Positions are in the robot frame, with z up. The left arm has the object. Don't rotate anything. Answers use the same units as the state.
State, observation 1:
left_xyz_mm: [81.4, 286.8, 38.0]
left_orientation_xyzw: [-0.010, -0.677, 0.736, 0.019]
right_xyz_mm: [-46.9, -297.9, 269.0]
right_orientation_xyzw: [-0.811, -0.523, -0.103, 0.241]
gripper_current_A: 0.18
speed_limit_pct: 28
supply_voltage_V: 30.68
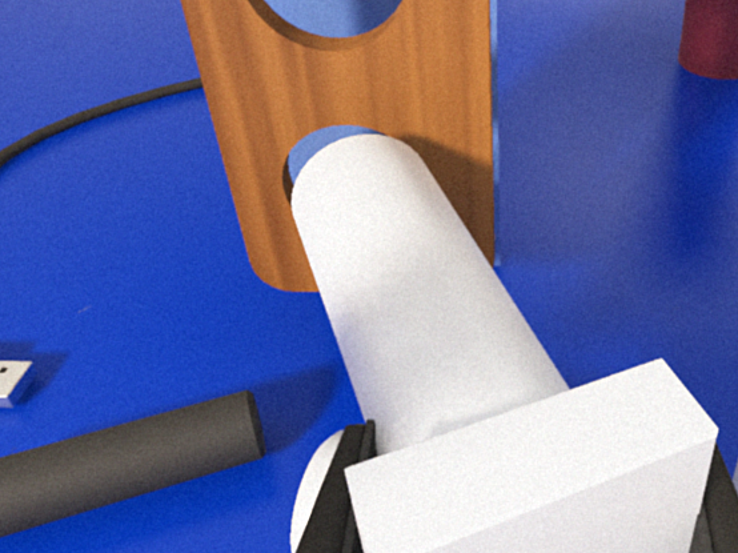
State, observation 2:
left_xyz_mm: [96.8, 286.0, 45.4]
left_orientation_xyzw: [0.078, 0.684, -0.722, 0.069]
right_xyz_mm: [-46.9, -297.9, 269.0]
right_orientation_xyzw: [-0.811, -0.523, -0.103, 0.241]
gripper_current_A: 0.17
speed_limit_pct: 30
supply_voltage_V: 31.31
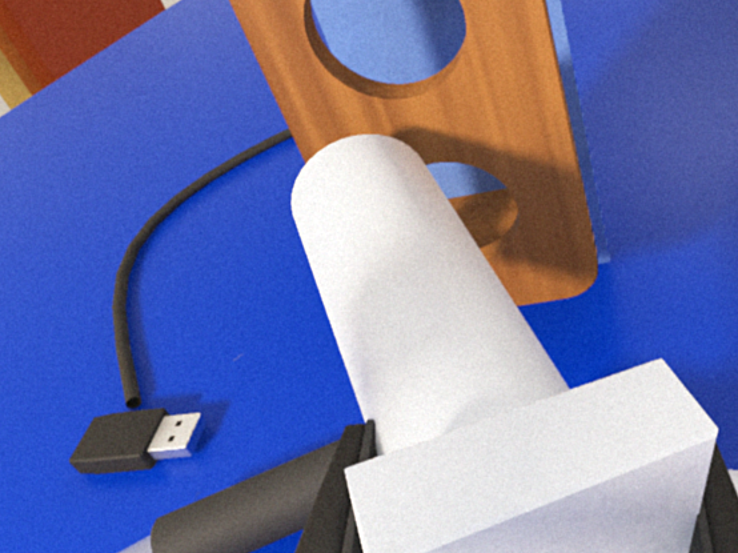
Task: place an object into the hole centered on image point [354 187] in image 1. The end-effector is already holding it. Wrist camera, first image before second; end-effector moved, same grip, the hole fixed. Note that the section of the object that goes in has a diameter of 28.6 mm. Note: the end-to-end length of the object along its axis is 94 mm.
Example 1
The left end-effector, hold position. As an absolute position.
[96.8, 286.0, 45.4]
